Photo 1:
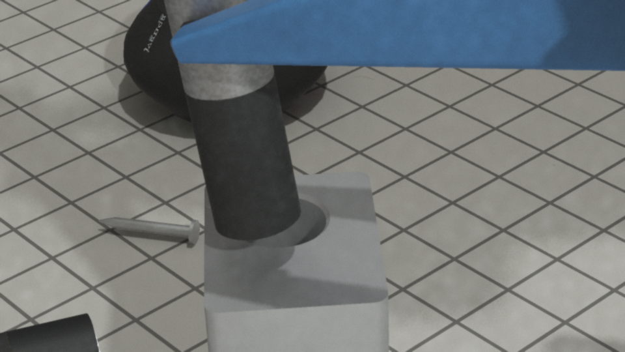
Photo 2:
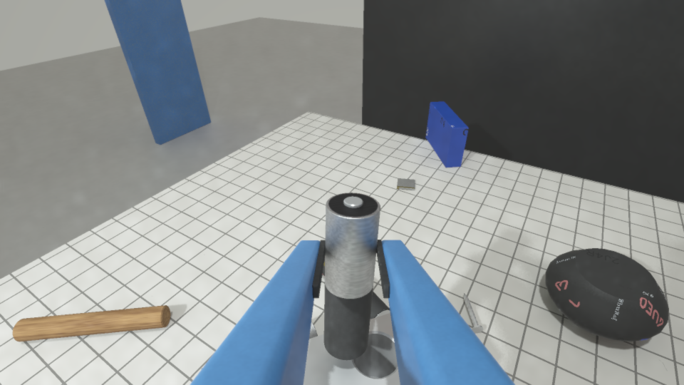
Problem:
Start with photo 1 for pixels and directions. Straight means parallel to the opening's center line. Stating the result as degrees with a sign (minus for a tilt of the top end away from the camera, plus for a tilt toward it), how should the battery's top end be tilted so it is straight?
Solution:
+6°
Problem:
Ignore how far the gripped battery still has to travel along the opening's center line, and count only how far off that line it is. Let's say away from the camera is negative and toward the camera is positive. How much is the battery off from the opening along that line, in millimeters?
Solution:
+12.0 mm
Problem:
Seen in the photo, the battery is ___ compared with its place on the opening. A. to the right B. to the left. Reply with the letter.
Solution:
B
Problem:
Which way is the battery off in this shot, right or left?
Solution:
It's off to the left.
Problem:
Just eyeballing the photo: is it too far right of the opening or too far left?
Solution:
It's too far left.
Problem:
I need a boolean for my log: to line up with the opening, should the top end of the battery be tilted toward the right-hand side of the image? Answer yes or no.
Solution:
yes
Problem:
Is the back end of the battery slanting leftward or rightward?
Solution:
It slants leftward.
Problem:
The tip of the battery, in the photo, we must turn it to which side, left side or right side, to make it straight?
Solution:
left
